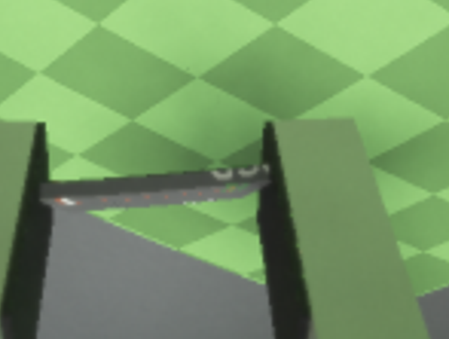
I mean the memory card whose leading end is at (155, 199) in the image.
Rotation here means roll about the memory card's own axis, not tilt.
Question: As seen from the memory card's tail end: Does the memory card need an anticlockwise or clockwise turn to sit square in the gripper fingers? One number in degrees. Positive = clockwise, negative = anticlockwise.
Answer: +5
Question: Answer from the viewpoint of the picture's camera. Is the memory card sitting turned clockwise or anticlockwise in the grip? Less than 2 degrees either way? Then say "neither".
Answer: Anticlockwise
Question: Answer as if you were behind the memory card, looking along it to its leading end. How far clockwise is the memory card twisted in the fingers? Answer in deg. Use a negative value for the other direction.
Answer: -5
